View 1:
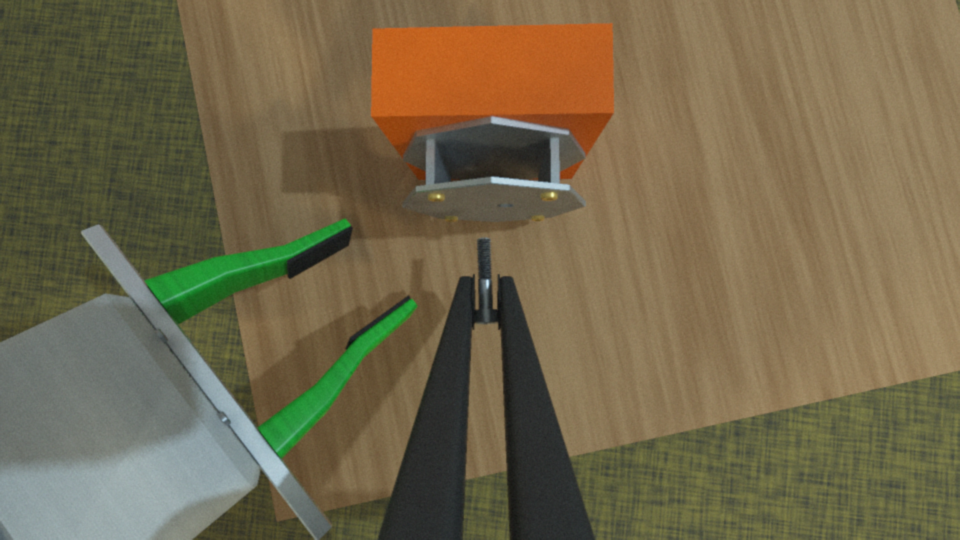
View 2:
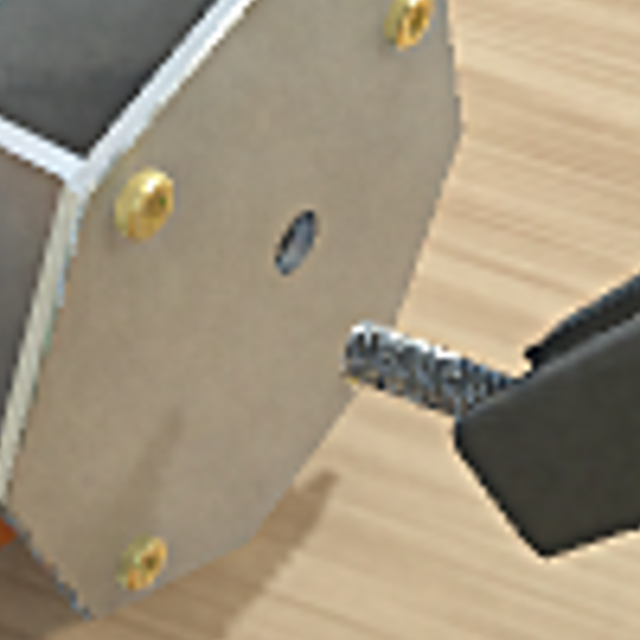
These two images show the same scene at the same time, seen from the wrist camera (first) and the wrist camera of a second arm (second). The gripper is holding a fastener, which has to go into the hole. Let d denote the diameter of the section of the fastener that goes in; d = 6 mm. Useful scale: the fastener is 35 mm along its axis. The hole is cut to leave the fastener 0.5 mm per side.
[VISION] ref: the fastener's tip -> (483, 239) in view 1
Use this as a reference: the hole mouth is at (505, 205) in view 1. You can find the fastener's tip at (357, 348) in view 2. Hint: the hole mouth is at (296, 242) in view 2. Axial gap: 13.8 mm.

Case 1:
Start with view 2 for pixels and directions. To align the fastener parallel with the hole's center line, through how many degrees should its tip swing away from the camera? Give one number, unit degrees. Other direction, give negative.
-3
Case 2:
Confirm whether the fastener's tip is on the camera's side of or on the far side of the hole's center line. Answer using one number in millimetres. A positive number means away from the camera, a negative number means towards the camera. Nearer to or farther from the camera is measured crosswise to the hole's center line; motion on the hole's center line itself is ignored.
-6.2
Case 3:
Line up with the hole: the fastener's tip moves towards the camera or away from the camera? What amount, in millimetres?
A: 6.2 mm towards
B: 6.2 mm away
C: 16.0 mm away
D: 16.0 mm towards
B
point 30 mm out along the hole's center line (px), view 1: (505, 278)
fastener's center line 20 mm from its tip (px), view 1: (485, 287)
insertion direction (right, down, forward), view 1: [0.00, -1.00, 0.06]
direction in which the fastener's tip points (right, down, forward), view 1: [-0.03, -0.99, 0.17]
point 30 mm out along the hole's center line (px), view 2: (549, 370)
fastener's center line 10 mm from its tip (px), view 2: (447, 383)
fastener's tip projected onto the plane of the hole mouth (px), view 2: (243, 288)
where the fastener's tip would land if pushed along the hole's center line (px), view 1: (483, 205)
